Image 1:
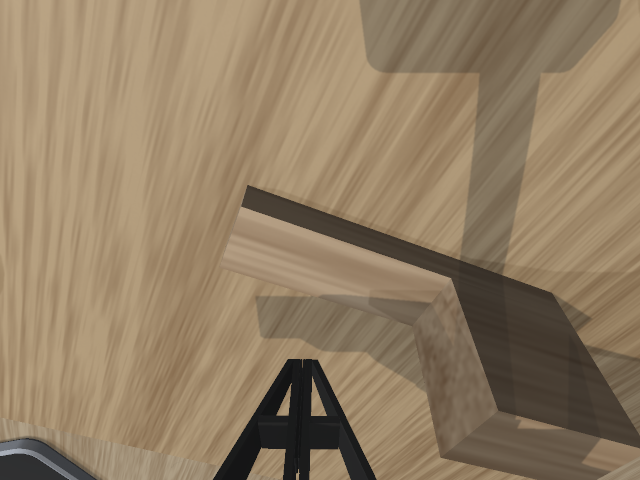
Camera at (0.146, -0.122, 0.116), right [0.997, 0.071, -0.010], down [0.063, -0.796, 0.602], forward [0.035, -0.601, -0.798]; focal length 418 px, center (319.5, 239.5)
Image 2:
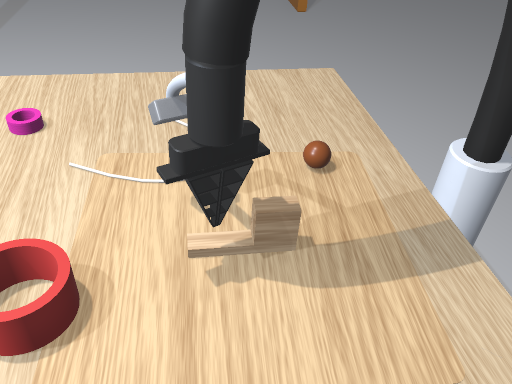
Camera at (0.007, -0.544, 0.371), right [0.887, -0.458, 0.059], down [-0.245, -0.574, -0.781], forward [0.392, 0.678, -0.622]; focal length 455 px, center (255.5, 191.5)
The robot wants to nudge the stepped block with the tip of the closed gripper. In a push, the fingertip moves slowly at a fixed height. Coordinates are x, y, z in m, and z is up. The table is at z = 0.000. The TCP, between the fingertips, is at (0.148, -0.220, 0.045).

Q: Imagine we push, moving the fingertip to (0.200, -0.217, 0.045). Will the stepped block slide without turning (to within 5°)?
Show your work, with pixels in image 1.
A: The push goes from (303, 367) to (493, 370).
In image 1, it goes mostly right.
The center of mass is at (463, 336). Projected to the push's height, it's at (481, 392).
The push's line passes above the center of mass.
Pushing right, above the center of mass, turns it clockwise.
Answer: No
